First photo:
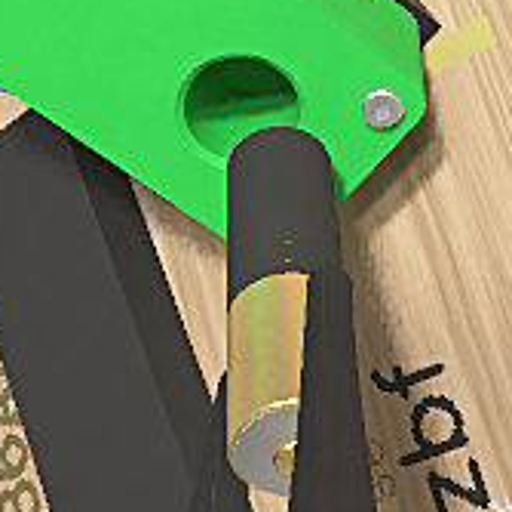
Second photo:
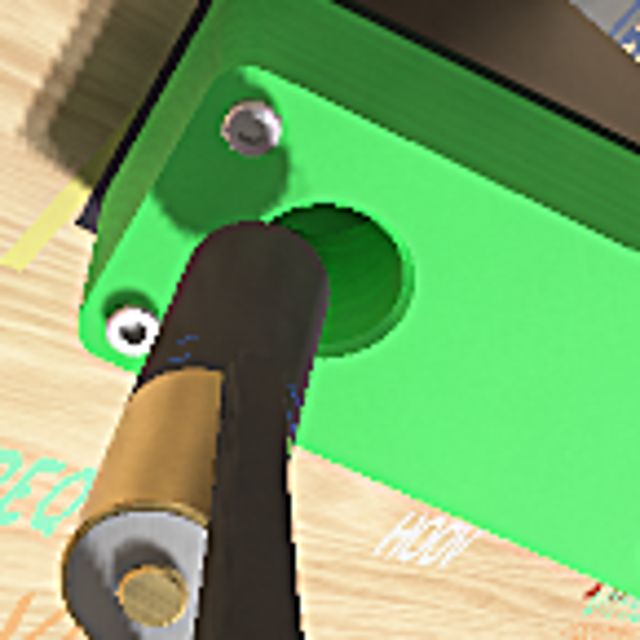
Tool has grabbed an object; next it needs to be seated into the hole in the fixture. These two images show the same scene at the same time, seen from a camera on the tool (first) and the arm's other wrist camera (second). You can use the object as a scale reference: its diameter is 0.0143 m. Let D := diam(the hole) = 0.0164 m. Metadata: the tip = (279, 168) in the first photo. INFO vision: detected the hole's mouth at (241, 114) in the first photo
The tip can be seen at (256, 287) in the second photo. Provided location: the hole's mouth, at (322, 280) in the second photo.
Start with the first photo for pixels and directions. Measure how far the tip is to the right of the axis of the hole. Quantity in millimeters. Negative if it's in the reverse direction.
6.3

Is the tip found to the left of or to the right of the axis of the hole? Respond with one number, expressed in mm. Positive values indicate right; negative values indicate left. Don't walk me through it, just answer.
6.3

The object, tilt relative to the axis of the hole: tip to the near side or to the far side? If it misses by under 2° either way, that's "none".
near side

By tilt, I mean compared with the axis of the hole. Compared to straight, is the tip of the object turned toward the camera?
Yes

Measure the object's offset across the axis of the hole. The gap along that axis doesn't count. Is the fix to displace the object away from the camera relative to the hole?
No

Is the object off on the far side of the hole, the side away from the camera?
Yes

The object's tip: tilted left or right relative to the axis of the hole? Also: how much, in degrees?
6.3° left

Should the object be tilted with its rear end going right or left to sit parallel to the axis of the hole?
left

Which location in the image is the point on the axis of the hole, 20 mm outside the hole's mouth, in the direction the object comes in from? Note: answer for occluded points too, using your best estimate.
(227, 186)

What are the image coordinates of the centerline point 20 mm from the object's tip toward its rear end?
(285, 263)

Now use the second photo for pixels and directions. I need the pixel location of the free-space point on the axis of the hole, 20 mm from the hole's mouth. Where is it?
(322, 394)

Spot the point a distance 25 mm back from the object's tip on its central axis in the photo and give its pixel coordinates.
(213, 416)

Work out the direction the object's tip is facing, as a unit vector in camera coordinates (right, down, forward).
[0.11, -0.32, 0.94]

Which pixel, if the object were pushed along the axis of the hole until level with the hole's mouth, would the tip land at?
(259, 250)

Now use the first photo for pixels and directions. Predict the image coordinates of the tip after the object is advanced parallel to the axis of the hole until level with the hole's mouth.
(282, 143)
